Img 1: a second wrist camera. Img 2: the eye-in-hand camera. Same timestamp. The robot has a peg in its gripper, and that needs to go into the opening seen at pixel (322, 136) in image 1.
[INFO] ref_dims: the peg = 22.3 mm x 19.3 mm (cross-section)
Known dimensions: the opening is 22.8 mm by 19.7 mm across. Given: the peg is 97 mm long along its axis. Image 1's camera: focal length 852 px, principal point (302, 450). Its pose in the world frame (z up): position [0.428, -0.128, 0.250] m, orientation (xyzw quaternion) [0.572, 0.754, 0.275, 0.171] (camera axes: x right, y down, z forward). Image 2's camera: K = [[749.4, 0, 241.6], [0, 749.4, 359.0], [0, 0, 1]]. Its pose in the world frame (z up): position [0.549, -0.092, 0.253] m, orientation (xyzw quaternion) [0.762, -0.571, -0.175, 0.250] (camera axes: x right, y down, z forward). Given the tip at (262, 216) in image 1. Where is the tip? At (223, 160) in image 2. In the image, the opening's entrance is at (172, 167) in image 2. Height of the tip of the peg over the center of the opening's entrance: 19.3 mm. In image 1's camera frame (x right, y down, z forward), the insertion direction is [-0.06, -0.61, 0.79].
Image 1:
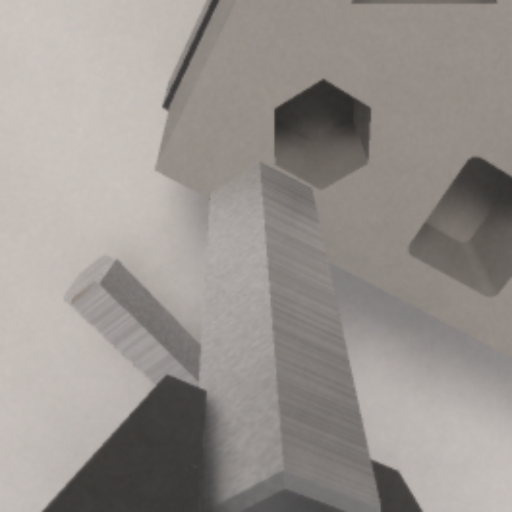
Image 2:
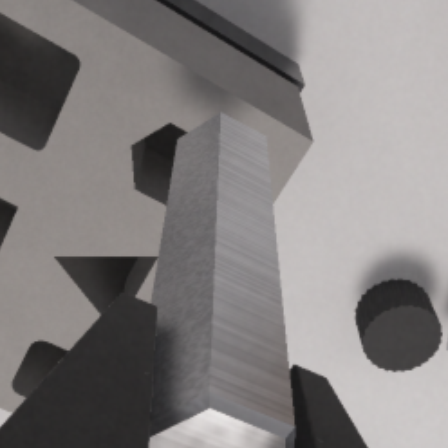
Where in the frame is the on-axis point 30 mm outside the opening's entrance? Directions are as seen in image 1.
(334, 189)
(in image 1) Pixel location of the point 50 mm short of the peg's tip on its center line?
(272, 341)
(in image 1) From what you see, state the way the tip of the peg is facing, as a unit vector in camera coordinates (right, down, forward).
[-0.07, -0.59, 0.80]
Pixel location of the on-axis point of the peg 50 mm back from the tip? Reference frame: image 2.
(219, 273)
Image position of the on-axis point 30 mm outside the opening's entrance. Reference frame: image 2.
(164, 218)
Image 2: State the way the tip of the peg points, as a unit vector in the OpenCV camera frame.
[-0.01, -0.60, 0.80]
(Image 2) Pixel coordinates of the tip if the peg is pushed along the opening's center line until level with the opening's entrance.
(223, 131)
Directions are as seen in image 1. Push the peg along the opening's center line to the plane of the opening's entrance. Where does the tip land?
(261, 181)
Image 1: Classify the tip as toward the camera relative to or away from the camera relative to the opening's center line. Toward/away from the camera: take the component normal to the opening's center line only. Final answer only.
Away
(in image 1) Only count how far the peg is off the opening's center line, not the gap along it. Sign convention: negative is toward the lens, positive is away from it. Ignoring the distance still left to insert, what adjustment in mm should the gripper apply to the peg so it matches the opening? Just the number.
-7.4
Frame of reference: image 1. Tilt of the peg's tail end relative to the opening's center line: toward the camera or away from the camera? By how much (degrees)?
Toward, 1°
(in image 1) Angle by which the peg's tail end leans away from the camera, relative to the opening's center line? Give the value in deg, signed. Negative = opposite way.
-1
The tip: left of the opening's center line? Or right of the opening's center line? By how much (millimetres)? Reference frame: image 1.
Left, 13.9 mm
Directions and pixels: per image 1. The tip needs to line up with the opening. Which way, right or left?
Right
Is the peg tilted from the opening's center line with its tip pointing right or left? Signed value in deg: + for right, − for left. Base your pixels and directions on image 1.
-1
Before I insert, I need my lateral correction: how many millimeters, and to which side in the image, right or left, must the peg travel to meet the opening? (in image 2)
11.7 mm, left
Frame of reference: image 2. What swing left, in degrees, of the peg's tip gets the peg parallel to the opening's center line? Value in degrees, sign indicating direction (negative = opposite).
0
